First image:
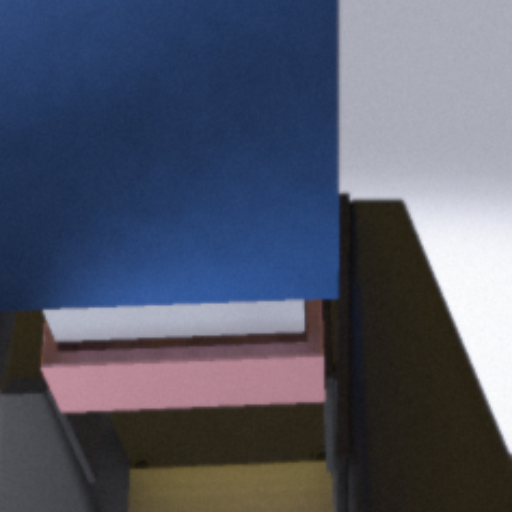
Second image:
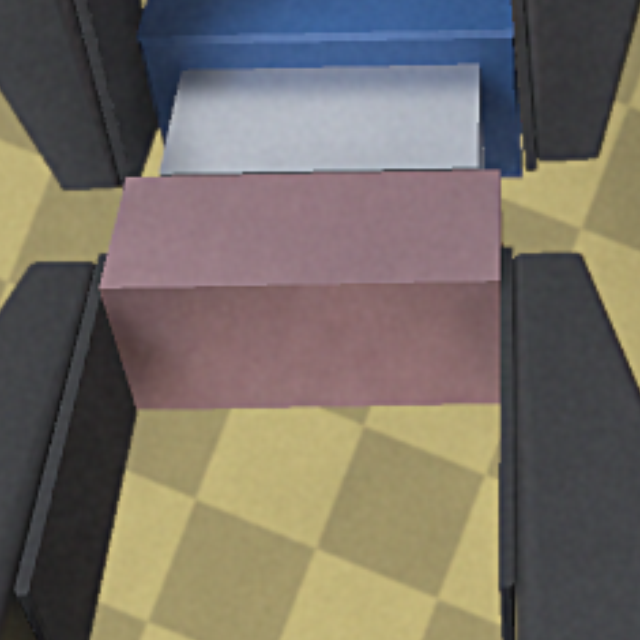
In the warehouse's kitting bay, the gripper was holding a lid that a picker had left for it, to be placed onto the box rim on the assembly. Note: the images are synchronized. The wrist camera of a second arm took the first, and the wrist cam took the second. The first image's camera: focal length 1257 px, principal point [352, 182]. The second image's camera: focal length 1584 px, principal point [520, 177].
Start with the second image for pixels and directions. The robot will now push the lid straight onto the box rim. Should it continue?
Yes. It's lined up and straight, so push it straight on.
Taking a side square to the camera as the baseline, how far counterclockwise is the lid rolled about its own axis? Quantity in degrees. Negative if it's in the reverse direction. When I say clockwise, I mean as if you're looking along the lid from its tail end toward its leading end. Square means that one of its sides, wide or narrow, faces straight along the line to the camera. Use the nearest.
11
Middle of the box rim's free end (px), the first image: [182, 290]
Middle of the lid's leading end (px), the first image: [184, 299]
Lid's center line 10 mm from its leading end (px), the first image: [191, 334]
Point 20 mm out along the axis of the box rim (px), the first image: [197, 359]
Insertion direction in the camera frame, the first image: [0.01, -0.55, -0.83]
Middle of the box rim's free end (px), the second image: [325, 218]
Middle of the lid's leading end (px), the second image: [323, 235]
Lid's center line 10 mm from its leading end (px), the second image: [314, 314]
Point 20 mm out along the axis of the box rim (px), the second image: [306, 380]
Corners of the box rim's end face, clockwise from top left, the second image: [158, 173], [477, 167], [482, 260], [181, 265]
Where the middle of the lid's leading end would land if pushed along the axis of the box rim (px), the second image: [325, 218]
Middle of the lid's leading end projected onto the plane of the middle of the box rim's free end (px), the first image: [182, 290]
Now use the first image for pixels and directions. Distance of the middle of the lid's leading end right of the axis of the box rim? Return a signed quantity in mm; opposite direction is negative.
0
